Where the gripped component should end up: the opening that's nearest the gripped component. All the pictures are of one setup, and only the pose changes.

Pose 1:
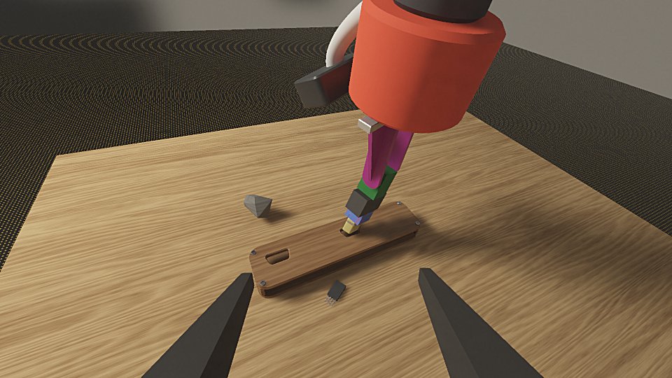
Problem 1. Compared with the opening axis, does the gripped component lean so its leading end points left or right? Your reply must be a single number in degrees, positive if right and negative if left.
-17
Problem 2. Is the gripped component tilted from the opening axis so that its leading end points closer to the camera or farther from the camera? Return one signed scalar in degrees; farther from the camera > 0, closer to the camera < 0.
-14
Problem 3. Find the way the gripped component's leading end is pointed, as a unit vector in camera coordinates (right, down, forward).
[-0.38, 0.80, 0.46]

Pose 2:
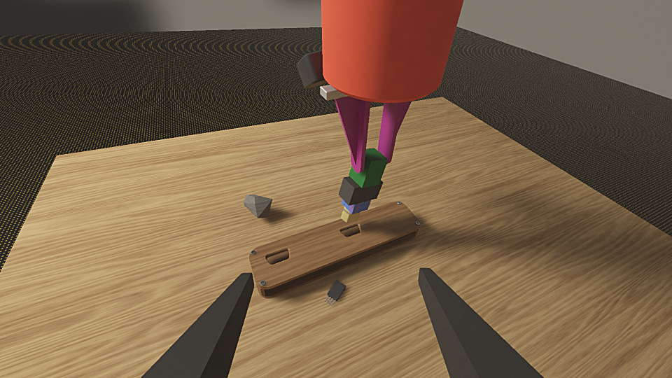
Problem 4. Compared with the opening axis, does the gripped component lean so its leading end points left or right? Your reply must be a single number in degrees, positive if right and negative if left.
-9
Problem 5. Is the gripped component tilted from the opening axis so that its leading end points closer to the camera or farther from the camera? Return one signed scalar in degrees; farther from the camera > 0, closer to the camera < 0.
-9
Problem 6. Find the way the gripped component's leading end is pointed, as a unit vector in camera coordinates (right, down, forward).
[-0.25, 0.81, 0.54]
